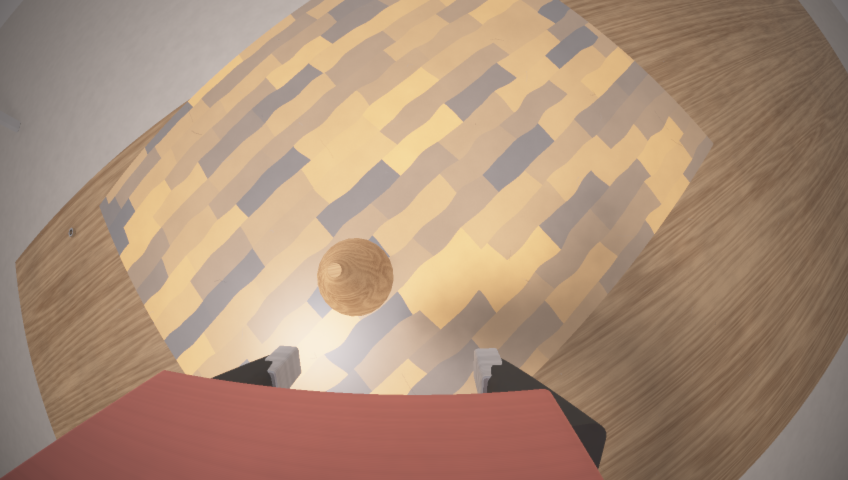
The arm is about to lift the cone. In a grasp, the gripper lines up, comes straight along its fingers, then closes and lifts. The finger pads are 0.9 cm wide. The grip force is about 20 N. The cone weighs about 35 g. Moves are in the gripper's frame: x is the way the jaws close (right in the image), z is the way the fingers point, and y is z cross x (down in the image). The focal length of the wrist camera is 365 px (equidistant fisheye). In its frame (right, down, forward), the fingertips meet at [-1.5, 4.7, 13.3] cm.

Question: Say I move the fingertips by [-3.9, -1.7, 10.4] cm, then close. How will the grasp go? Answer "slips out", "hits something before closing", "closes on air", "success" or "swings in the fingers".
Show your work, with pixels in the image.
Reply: Open fingertips: [296, 272] and [395, 272]
Their height above the table: 3.1 cm
Way in: clear.
The fingers overlap it by 2.5 cm from their tips.
Width at the pads: 3.0 cm
Once gripped, the pads press on it about 25° from head-on.
Weight: about 35 g
Center of mass: [349, 275]
The pads can hold that.
Answer: success
